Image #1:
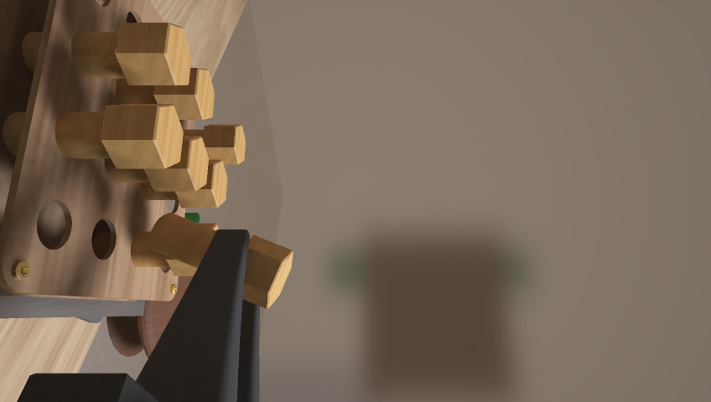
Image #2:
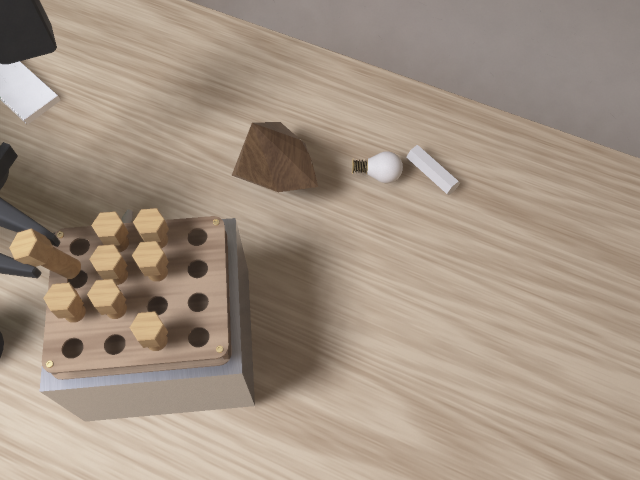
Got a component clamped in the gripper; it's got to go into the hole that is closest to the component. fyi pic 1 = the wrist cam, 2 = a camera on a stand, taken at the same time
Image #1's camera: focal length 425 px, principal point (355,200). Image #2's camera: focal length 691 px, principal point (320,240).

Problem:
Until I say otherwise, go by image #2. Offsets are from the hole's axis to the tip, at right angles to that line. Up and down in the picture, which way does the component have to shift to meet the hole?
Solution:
Up
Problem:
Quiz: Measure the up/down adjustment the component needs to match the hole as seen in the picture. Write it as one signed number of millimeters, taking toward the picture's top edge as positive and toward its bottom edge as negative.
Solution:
+1.0 mm
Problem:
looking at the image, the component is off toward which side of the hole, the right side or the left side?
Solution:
the right side
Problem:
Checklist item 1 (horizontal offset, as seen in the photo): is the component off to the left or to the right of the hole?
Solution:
Right
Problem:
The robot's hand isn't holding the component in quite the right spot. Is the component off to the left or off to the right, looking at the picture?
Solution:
It's off to the right.
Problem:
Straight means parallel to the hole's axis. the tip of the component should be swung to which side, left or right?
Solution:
left
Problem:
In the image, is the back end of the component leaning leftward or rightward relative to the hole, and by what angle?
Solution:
Leftward, 22°
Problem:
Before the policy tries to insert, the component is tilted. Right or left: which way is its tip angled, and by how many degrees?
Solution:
Right, 22 degrees
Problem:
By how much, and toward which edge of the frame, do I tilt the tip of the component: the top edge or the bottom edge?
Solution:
2° toward the bottom edge
